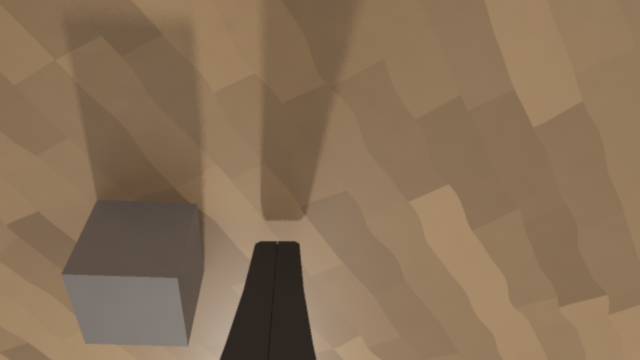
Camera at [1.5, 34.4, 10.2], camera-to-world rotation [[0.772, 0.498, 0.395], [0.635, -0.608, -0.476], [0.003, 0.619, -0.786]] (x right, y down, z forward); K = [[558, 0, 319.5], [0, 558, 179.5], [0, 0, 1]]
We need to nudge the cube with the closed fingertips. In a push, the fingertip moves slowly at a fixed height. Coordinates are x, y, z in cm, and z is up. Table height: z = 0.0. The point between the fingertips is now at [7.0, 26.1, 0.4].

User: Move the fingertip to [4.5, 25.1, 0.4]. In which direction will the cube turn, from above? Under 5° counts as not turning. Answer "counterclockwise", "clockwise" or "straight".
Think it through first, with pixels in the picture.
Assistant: The push goes from [278, 248] to [165, 225].
In the picture, it goes mostly left.
The center of mass is at [142, 272]. Projected to the push's height, it's at [149, 249].
The push's line passes above the center of mass.
Pushing left, above the center of mass, turns it counterclockwise.
Answer: counterclockwise

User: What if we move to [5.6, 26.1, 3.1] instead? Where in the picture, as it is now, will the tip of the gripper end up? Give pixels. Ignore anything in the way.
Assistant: [214, 311]
